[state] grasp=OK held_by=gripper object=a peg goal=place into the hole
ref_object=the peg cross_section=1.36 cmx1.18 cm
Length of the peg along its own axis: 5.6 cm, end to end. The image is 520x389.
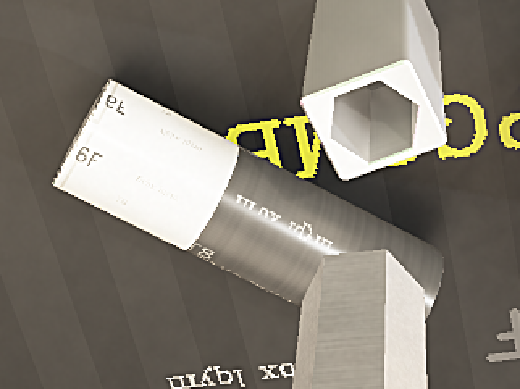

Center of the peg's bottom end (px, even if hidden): (363, 290)
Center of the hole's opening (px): (373, 123)
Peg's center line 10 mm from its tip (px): (360, 353)
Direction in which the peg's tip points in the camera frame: [0.04, -0.42, 0.91]
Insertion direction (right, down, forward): [0.04, -0.41, 0.91]
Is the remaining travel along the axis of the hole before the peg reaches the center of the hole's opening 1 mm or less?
No
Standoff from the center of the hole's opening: 44 mm
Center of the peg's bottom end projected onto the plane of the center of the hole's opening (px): (370, 97)
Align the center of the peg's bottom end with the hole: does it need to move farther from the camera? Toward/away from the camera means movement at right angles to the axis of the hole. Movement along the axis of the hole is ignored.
Yes
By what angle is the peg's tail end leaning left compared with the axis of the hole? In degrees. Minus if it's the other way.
0
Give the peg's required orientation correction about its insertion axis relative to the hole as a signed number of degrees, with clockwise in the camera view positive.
-16°
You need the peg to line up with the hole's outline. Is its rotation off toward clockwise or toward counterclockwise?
It's off toward clockwise.
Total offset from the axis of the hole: 4 mm
